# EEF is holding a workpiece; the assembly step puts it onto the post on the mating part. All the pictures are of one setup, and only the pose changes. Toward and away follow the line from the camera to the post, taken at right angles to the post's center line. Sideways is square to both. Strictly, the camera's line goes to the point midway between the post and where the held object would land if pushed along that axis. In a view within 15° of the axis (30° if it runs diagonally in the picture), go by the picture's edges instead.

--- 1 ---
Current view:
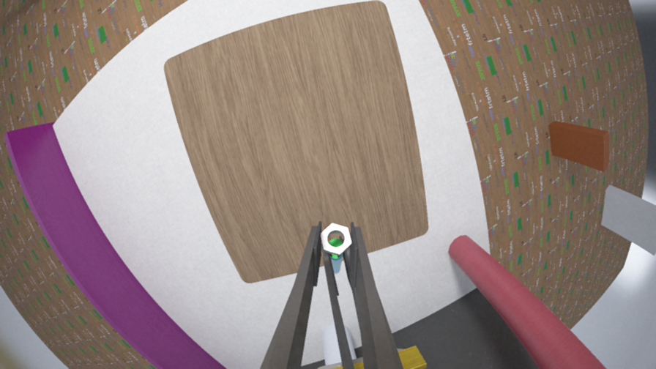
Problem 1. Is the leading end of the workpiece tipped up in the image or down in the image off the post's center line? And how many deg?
0.0°
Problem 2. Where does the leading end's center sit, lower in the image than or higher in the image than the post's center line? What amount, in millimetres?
0 mm
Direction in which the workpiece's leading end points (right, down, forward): [0.03, 0.41, 0.91]

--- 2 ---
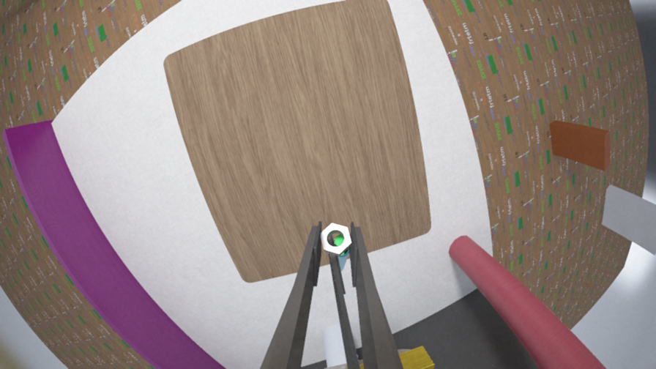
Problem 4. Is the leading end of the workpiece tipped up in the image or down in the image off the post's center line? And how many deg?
Down, 1.1°
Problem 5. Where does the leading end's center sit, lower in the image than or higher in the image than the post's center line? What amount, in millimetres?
Lower, 1 mm
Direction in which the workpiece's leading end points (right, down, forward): [0.08, 0.43, 0.90]

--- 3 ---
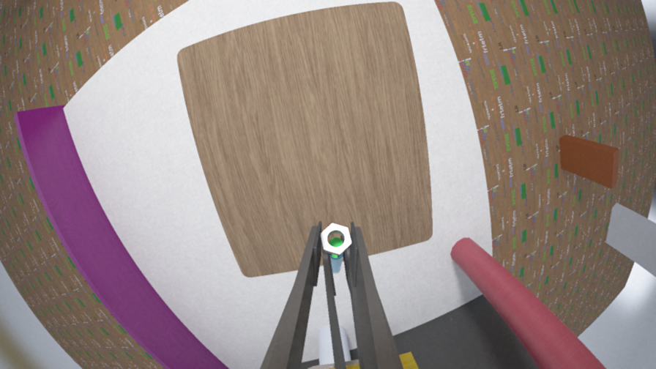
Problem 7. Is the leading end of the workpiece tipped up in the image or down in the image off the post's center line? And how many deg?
0.0°
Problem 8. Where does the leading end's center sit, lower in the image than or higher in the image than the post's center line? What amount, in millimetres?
0 mm
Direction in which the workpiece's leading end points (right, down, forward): [0.03, 0.41, 0.91]

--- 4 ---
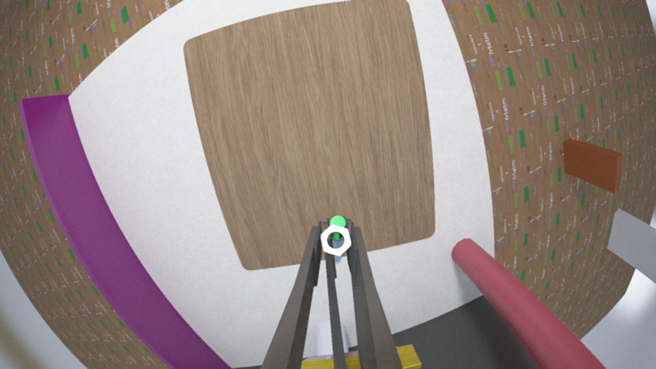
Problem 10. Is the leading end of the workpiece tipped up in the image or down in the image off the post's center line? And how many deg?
Up, 7.1°
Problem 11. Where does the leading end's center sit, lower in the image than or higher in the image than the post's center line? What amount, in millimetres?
Lower, 10 mm
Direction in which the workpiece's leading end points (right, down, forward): [0.04, 0.30, 0.95]

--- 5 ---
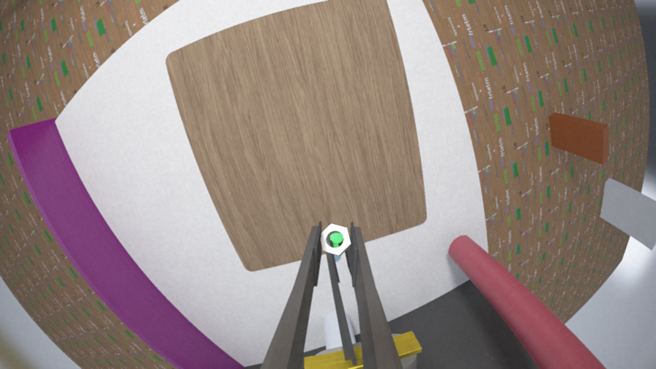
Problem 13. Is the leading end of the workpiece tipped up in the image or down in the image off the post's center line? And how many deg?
Up, 0.2°
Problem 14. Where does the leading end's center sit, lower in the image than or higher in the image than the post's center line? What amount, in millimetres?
Lower, 6 mm
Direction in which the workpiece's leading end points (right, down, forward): [0.16, 0.36, 0.92]

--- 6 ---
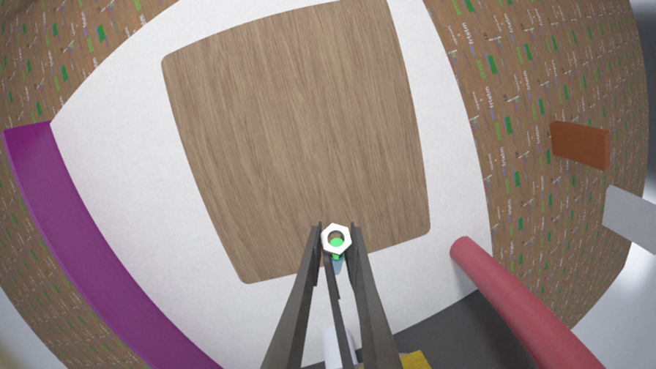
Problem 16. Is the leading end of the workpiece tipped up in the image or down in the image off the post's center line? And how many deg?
0.0°
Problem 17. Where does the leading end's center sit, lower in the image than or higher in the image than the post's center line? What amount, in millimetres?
Higher, 2 mm
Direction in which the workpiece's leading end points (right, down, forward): [0.03, 0.41, 0.91]

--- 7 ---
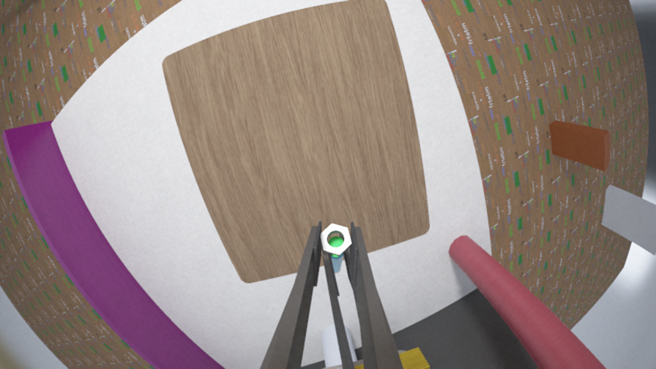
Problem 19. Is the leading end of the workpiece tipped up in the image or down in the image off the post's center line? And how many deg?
Up, 1.7°
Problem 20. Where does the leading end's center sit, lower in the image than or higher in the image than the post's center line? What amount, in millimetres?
0 mm
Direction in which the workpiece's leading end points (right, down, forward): [0.06, 0.39, 0.92]

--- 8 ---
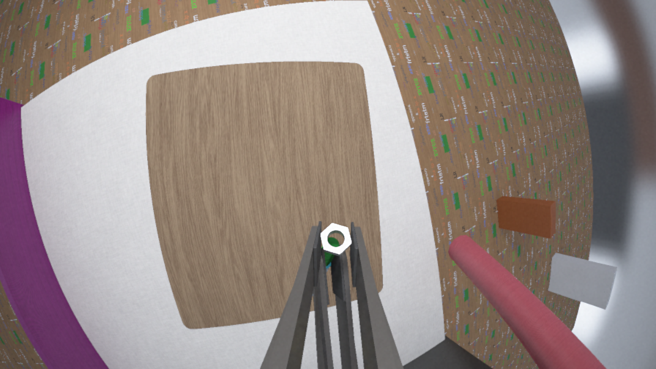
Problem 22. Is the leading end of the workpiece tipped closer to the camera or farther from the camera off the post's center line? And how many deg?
Farther, 20.8°
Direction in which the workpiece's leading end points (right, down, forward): [0.03, 0.41, 0.91]
